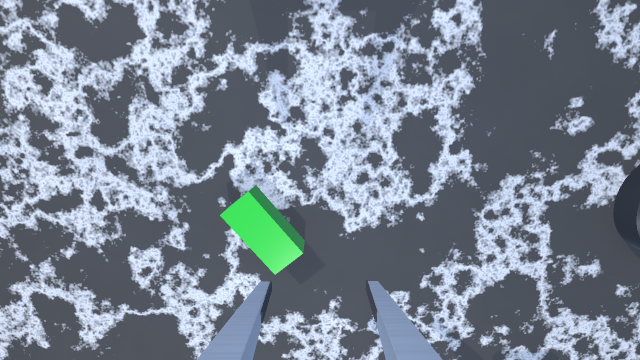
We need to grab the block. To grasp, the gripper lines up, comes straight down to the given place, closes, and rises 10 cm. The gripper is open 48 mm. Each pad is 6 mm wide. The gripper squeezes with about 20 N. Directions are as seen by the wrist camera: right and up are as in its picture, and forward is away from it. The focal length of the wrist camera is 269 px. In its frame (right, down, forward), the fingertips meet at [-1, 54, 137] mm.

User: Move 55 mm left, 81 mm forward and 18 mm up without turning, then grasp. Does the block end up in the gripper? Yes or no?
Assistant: No

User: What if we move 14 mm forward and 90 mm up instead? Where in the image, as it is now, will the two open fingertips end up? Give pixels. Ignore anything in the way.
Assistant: [276, 115] and [361, 115]

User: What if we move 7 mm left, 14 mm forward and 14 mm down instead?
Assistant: [263, 300] and [348, 300]

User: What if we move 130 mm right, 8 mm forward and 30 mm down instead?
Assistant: [515, 336] and [603, 335]
